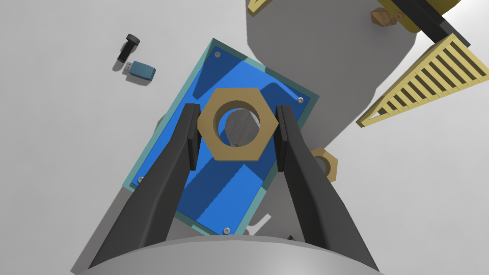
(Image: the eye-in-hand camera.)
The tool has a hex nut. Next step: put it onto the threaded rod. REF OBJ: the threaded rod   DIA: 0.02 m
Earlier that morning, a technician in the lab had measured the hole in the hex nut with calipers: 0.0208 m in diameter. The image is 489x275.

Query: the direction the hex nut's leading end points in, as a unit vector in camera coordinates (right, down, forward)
[0.05, 0.11, 0.99]
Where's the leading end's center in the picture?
(239, 128)
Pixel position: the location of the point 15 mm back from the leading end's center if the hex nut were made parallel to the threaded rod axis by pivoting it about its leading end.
(238, 123)
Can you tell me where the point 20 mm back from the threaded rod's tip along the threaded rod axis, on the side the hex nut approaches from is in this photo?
(243, 119)
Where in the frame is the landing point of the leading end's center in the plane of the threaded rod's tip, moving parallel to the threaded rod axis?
(239, 130)
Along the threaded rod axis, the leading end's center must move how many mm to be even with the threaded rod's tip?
Hard to tell when looking along the axis: about 0 to 14 mm. A side view would help.
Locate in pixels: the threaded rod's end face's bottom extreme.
(243, 144)
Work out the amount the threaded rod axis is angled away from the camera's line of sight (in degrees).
9.5°
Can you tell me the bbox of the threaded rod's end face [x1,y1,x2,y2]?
[226, 109, 261, 144]
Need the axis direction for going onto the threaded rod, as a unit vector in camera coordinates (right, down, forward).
[0.01, 0.13, 0.99]
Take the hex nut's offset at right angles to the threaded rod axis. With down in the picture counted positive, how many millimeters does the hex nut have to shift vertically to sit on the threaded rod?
-1.7 mm
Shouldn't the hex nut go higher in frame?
Yes
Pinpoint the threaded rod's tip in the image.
(243, 126)
